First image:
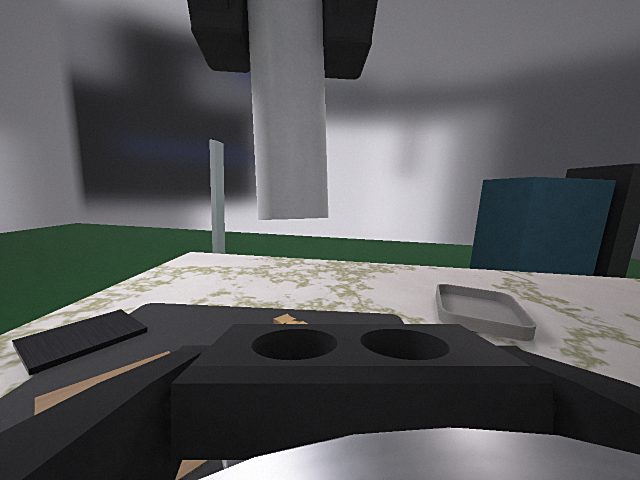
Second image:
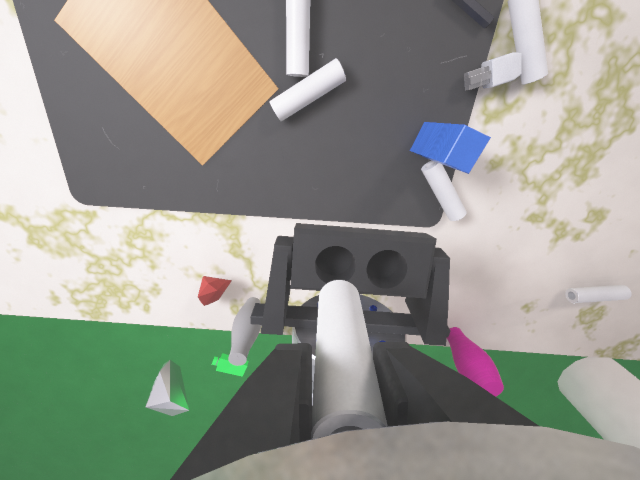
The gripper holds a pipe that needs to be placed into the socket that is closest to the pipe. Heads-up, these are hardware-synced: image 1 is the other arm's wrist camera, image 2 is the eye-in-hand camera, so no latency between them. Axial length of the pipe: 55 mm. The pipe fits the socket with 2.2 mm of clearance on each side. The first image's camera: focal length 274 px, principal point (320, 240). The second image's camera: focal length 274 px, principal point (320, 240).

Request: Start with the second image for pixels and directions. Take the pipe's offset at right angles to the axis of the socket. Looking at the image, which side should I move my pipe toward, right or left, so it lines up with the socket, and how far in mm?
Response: Right, 1.0 mm
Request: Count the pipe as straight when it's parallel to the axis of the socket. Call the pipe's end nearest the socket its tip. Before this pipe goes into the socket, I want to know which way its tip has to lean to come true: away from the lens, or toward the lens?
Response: Away from the lens
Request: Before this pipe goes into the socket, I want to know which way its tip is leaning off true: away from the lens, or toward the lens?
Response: Toward the lens
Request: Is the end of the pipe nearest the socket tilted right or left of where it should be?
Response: right
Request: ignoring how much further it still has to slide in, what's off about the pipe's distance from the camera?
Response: it's too far
